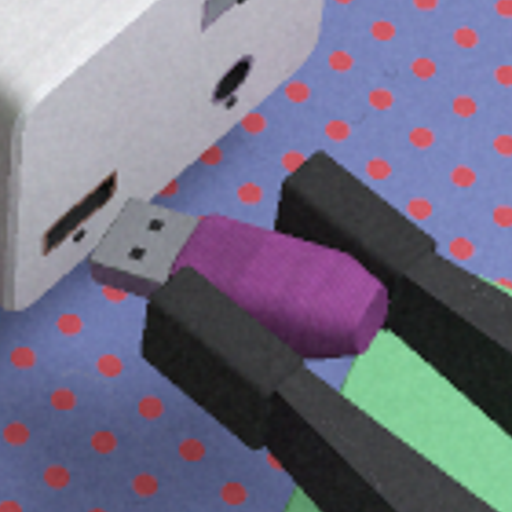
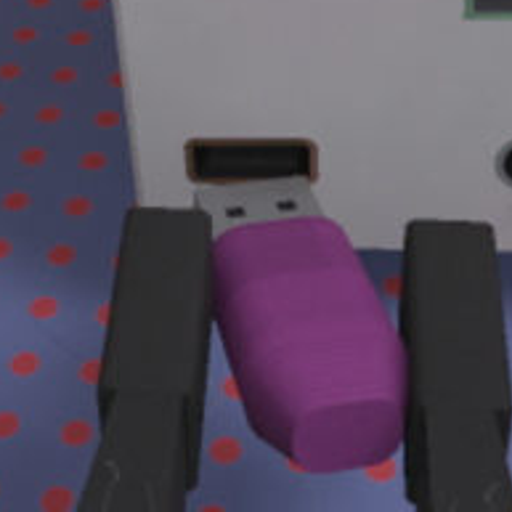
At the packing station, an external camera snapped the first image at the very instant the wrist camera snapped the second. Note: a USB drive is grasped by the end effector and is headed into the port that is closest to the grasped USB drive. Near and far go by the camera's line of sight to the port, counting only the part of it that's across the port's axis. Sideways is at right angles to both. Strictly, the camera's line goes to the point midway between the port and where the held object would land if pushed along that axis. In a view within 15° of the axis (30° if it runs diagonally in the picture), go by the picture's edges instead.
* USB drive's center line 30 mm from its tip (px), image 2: (323, 377)
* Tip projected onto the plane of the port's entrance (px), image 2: (252, 163)
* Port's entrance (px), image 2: (251, 161)
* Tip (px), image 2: (249, 200)
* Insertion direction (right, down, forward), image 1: [-0.69, -0.55, 0.46]
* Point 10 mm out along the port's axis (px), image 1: (135, 259)
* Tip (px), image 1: (110, 239)
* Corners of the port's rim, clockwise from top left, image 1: (47, 232), (113, 174), (111, 195), (46, 252)

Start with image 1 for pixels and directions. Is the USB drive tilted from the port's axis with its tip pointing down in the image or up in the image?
Down
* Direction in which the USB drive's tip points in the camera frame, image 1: [-0.84, -0.21, 0.50]
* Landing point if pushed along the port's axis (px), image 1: (80, 213)
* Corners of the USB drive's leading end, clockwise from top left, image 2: (192, 188), (305, 174), (305, 211), (194, 226)
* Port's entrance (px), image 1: (79, 213)
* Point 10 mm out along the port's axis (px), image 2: (246, 231)
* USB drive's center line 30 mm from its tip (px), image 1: (316, 303)
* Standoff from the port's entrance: 0.55 cm

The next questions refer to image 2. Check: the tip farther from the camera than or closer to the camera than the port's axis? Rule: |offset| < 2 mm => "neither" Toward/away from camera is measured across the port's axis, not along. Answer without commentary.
neither

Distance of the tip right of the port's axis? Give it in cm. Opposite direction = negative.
0.01
